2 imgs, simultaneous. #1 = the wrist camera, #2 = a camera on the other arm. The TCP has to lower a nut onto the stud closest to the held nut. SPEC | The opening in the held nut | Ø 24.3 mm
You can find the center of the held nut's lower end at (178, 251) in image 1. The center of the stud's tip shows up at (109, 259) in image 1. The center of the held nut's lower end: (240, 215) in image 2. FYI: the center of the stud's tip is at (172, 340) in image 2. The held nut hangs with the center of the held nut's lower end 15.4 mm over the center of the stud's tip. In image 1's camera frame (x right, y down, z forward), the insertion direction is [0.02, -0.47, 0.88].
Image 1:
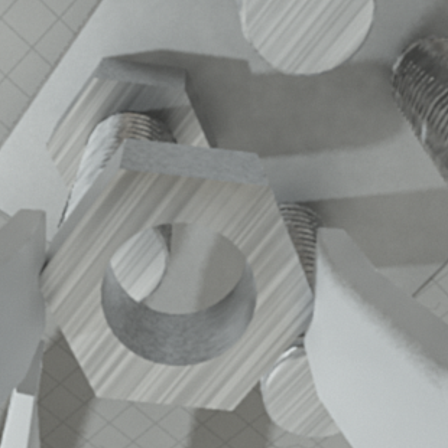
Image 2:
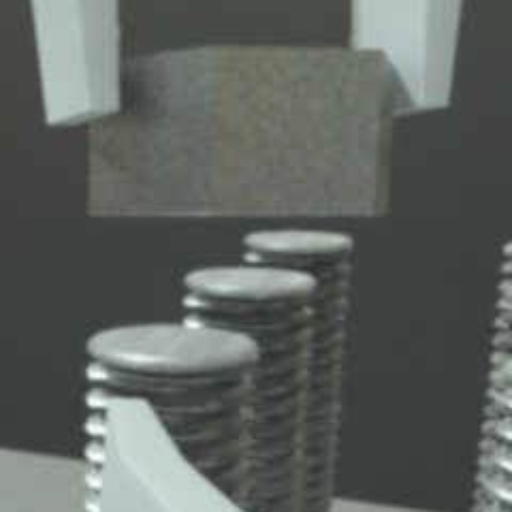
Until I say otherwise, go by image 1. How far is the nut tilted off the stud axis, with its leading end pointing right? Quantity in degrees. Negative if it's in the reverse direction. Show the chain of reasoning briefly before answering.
Leading end at (178, 251)
20 mm back along its center line: (178, 295)
If it were straight, that would be at (174, 307)
The difference has a component of 2.3 px right
At about 6.4 px/mm, that's 2.3 / 6.4 = 0.4 mm
Its rear end leans asin(0.4 / 20) = 1° that way, so its leading end points left
So: -1
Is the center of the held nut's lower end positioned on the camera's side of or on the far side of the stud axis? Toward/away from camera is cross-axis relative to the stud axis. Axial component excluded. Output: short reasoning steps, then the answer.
Image 1: leading end at (178, 251), stud at (109, 259)
Image 2: leading end at (240, 215), stud at (172, 340)
Let g be the gap along the axis, d the offset away from image 1's camera, and s the offset to the right in image 1
s ≈ 12.4 mm
In image 1 it looks -3.9 mm out along the axis: 0.46 g + 0.89 d - 0.07 s = -3.9
In image 2 it looks 17.9 mm out along the axis: 0.98 g - 0.19 d + 0.05 s = 17.9
Solving: g = 15.4 mm, d = -11.4 mm
So: Camera's side
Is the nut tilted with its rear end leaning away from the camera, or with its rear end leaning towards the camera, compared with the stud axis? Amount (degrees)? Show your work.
If it were straight, the nut would be seen about 26° from end-on
It's seen about 20° from end-on
Its rear end leans 26 - 20 = 6° towards the camera, so its leading end points away from the camera
So: Towards, 6°
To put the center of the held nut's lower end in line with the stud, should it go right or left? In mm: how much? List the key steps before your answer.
Leading end at (178, 251), stud at (109, 259)
Gap along the axis ≈ 15.4 mm
Pushed straight on, it lands at (180, 216)
Its miss has a component of 63.8 px right
Scale that way ≈ 5.15 px/mm
Offset = 63.8 / 5.15 = 12.4 mm
So: Left, 12.4 mm
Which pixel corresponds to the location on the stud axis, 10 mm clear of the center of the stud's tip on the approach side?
(104, 283)
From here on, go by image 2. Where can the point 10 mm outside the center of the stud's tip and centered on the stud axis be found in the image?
(175, 267)
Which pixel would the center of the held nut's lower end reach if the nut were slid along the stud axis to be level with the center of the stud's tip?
(235, 322)
